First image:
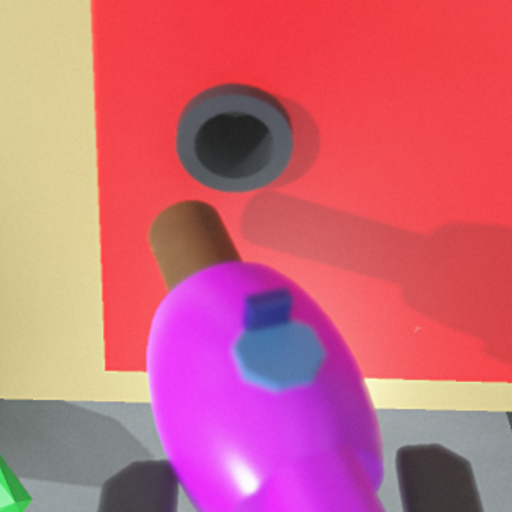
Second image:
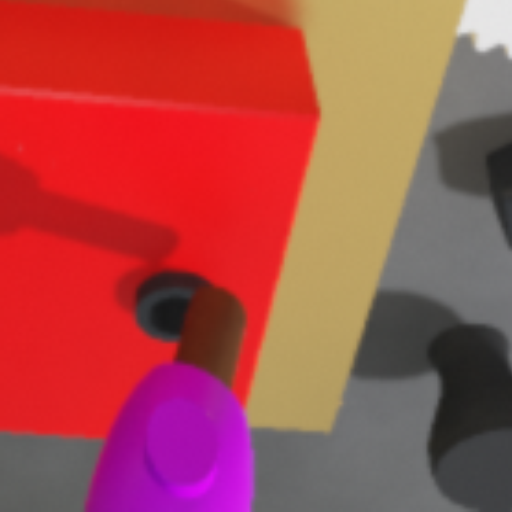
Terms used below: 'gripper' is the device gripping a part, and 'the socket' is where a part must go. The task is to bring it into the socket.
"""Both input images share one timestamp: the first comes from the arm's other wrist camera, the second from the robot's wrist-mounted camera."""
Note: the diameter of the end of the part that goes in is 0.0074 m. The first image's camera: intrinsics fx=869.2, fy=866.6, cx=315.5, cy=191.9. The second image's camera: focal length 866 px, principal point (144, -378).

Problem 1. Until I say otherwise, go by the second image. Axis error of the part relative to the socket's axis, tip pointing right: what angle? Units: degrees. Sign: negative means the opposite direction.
18.7

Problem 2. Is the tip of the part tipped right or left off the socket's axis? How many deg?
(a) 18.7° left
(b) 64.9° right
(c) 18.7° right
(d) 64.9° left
c
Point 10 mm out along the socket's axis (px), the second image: (179, 404)

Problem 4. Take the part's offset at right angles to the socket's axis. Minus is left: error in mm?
6 mm

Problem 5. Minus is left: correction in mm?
-6 mm
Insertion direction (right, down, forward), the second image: [0.00, -0.35, 0.94]
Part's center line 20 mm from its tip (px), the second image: (173, 486)
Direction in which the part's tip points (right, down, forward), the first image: [-0.39, -0.61, 0.69]
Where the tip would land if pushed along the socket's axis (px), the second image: (217, 280)
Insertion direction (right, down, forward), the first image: [-0.06, -0.59, 0.81]
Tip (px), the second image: (219, 307)
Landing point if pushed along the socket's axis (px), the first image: (185, 207)
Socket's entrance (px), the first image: (234, 145)
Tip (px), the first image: (184, 227)
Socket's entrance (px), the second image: (176, 316)

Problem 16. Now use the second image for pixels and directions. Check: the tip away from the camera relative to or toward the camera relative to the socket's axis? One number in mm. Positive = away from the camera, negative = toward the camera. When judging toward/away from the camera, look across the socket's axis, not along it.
-7

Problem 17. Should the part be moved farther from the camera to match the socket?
Yes
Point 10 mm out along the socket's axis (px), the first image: (233, 207)

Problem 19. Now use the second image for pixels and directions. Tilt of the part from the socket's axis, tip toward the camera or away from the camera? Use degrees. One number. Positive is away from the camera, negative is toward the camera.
6.8

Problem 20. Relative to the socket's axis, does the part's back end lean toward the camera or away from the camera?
Toward
